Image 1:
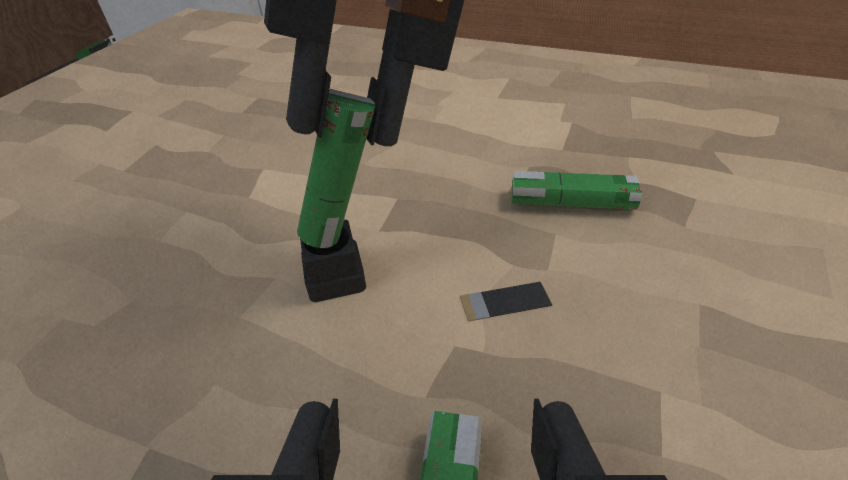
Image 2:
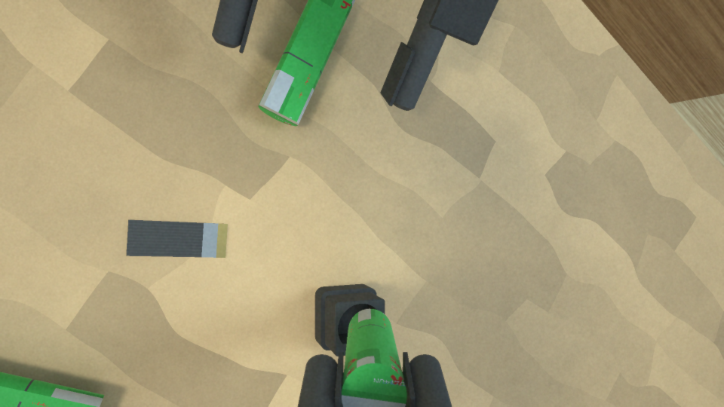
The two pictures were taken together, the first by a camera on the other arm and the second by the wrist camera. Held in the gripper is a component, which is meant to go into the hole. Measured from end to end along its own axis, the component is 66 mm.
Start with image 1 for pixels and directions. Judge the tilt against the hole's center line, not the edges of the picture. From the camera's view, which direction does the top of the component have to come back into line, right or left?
Left

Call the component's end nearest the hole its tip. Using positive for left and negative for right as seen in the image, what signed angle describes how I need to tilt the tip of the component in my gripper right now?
-21°

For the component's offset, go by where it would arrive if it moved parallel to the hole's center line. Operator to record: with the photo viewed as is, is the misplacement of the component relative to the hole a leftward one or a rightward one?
Leftward

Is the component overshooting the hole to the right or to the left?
left

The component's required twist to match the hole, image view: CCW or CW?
CCW
